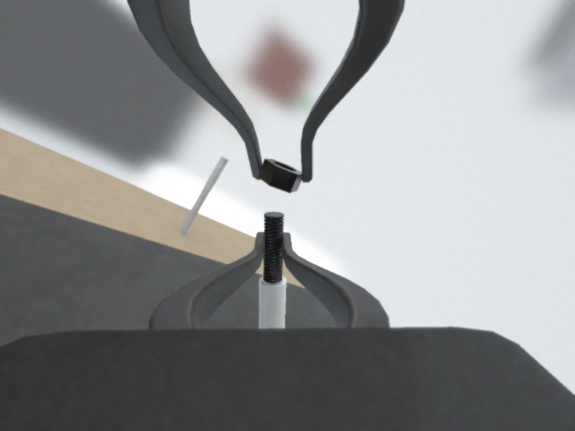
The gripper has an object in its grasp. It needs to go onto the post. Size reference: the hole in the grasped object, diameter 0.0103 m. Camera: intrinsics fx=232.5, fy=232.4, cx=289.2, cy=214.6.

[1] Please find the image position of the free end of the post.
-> [273, 214]

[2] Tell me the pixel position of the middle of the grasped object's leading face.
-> [277, 184]

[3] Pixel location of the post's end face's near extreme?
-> [273, 216]

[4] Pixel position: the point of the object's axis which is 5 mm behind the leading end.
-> [282, 174]

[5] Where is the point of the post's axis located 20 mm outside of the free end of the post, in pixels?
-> [274, 170]

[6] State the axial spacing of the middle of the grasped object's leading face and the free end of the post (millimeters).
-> 14

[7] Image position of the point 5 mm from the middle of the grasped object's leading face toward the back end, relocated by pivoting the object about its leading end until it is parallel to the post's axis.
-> [278, 173]

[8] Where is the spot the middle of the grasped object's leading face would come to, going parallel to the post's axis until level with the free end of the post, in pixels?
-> [277, 216]

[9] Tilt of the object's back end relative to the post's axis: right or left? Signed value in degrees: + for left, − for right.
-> -20.2

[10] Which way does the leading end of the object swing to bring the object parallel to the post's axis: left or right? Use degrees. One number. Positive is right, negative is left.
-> 20.2

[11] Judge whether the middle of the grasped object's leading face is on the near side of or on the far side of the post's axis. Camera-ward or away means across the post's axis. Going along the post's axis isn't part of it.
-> near side

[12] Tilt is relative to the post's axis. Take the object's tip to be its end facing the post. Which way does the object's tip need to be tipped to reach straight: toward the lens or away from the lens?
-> Toward the lens, by 6.2°.

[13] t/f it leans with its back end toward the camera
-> true

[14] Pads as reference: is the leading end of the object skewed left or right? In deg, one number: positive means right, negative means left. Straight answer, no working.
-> -21.0

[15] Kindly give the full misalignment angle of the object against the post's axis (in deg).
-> 21.1
